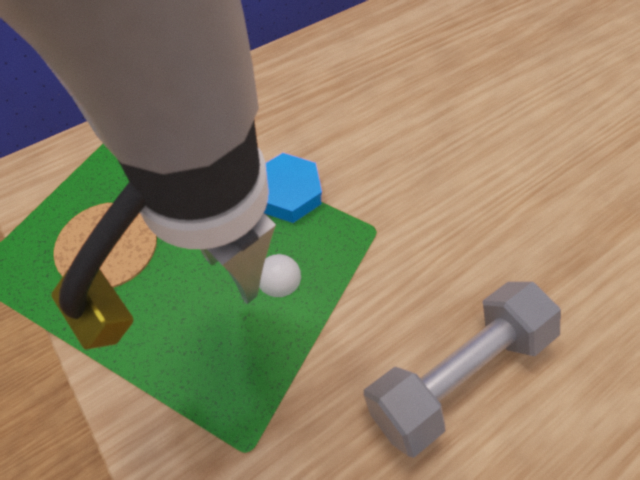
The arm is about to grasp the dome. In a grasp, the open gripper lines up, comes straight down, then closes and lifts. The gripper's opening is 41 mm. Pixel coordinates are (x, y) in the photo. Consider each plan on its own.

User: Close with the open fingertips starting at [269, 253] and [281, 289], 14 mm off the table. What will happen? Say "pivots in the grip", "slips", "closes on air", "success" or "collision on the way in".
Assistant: slips

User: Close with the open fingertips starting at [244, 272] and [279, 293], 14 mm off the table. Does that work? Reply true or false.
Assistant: false
